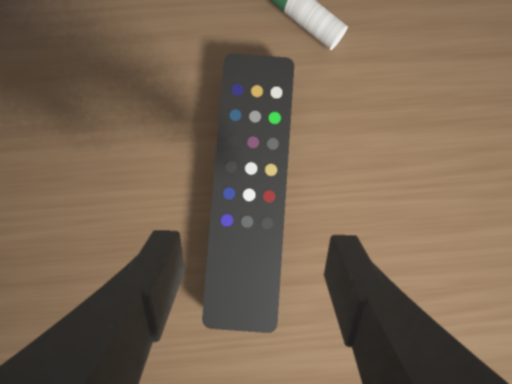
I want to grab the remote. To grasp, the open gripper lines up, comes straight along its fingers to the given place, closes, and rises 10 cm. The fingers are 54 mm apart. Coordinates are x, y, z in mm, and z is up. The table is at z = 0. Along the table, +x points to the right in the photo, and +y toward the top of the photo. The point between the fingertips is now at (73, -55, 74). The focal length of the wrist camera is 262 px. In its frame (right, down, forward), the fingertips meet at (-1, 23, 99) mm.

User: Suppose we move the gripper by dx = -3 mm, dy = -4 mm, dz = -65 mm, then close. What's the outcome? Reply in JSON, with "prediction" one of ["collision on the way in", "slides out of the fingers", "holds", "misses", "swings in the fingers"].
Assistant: {"prediction": "holds"}

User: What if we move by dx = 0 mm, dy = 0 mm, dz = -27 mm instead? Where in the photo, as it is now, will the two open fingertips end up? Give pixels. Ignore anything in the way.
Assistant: (198, 243) and (311, 246)

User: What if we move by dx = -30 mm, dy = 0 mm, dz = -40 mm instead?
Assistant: (147, 239) and (249, 242)
